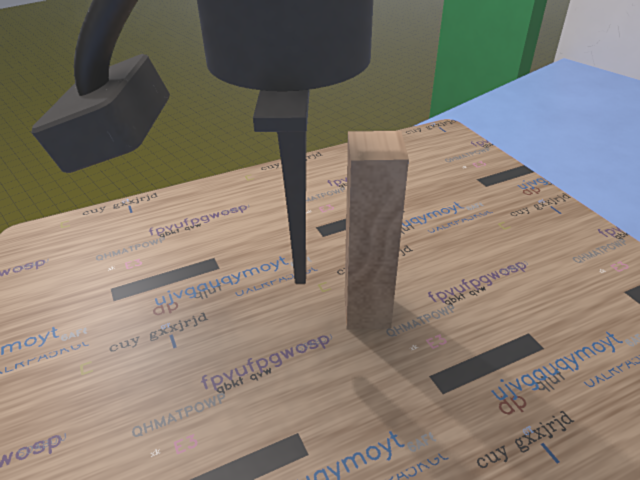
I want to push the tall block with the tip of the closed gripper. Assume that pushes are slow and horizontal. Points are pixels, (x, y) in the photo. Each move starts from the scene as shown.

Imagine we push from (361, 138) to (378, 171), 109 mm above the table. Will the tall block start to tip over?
Yes.

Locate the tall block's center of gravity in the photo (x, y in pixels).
(371, 238)

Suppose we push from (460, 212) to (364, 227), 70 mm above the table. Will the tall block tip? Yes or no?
Yes
